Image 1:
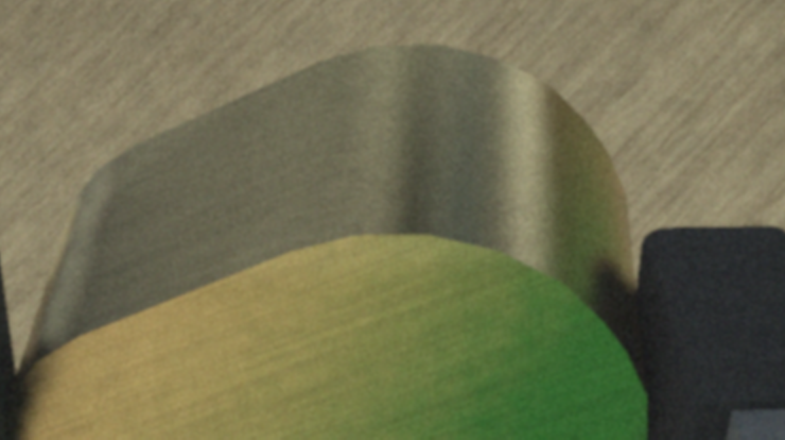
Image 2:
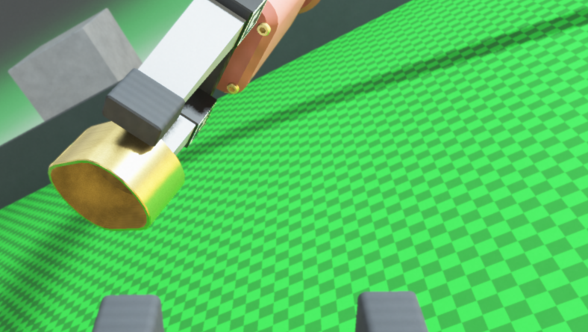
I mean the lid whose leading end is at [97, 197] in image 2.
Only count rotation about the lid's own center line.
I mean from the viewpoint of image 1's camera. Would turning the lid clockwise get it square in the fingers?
yes
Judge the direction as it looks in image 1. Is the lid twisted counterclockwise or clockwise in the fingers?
counterclockwise
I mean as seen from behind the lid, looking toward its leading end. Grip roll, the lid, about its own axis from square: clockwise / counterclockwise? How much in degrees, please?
32.1° counterclockwise
